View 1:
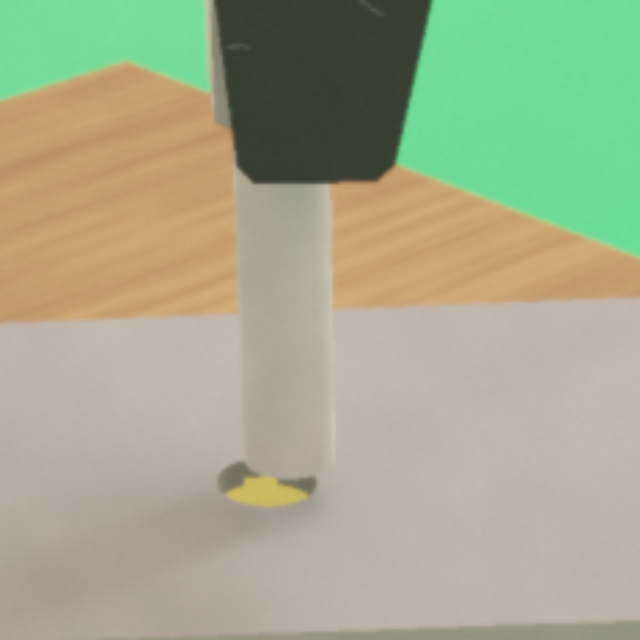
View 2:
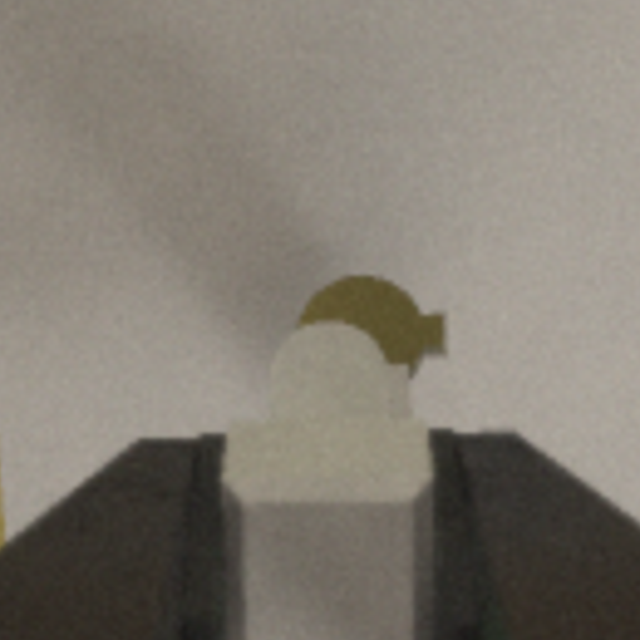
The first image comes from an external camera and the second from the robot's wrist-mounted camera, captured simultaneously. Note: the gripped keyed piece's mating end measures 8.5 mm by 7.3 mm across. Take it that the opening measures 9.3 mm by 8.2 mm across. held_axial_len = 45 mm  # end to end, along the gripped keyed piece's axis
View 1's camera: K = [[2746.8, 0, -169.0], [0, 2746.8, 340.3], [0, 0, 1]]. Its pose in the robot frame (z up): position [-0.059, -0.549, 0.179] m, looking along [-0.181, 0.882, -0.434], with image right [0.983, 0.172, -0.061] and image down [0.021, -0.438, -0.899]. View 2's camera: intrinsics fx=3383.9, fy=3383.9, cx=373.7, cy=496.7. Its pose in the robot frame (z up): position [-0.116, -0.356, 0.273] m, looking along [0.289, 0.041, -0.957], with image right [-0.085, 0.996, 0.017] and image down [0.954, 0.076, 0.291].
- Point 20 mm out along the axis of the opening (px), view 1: [268, 259]
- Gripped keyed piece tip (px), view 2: [329, 379]
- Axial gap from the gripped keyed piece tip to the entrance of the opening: 3.4 mm
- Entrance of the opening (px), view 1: [266, 481]
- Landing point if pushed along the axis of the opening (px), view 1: [288, 493]
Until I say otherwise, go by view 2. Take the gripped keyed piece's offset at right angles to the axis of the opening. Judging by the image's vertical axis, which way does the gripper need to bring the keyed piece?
Up
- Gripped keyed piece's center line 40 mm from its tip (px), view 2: [329, 558]
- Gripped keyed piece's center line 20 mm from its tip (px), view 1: [283, 231]
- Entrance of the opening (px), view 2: [361, 339]
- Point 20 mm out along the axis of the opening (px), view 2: [366, 426]
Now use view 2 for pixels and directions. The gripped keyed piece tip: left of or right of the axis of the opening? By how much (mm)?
Left, 2.0 mm
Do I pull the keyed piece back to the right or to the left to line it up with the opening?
right
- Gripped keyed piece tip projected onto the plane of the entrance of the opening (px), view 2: [329, 365]
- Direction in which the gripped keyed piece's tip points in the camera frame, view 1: [0.10, 0.90, 0.43]
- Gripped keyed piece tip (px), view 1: [289, 457]
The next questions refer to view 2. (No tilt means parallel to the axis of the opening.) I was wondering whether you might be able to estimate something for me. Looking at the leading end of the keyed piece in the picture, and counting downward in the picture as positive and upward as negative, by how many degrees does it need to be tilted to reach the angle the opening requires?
-2°
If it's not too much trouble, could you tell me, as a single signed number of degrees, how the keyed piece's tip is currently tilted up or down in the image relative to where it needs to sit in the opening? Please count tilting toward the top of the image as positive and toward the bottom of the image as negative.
-2°
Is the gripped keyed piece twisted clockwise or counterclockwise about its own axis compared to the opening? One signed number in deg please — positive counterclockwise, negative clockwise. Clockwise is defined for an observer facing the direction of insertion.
-2
